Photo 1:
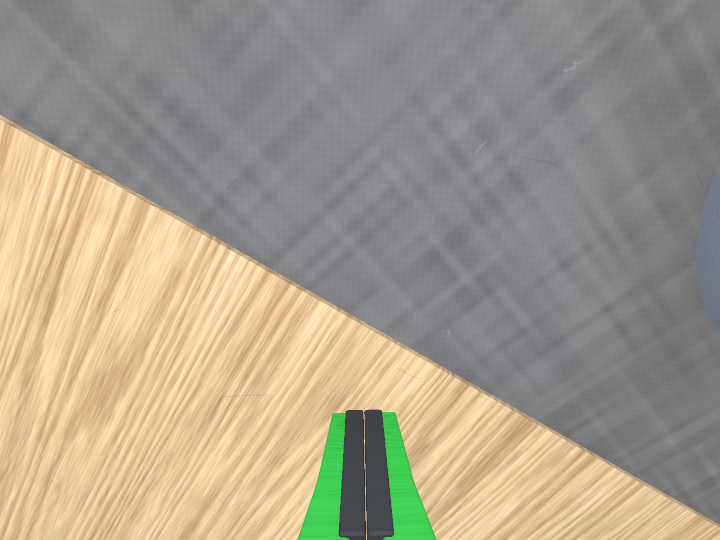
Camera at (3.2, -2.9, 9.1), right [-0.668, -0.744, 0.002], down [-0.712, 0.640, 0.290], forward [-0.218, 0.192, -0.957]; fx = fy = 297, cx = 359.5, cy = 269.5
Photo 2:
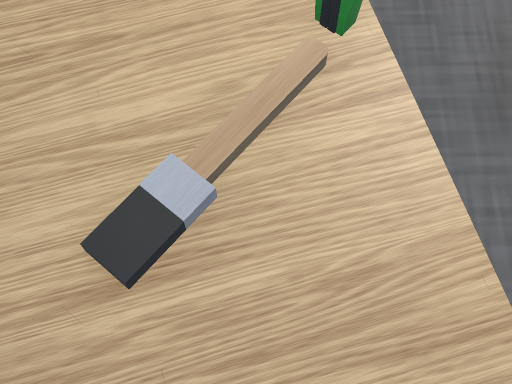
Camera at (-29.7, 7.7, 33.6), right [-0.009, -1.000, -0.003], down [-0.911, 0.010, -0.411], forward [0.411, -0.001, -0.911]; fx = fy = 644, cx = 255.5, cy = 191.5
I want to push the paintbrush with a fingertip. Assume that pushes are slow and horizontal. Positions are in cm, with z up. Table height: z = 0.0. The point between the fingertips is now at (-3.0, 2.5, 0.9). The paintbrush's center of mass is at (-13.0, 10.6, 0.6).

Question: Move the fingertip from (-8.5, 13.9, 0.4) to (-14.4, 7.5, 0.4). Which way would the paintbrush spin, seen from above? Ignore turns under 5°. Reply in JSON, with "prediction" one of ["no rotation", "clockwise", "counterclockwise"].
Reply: {"prediction": "clockwise"}

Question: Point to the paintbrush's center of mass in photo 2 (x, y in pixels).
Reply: (204, 164)
